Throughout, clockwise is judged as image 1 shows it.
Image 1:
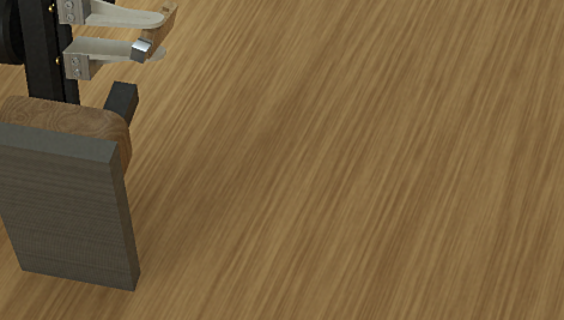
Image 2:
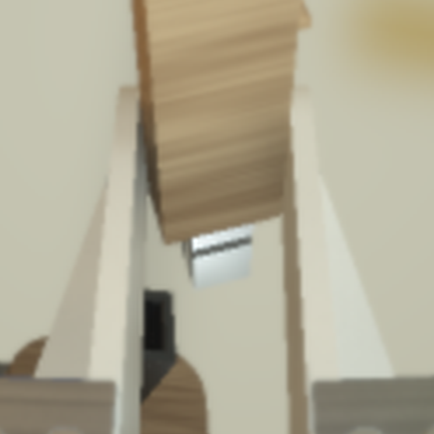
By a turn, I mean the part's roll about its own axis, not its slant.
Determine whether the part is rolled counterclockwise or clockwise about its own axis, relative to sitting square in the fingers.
Clockwise

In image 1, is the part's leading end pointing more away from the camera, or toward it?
Toward

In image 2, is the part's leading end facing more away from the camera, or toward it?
Away

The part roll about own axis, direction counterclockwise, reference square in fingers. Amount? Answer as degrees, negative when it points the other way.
-16
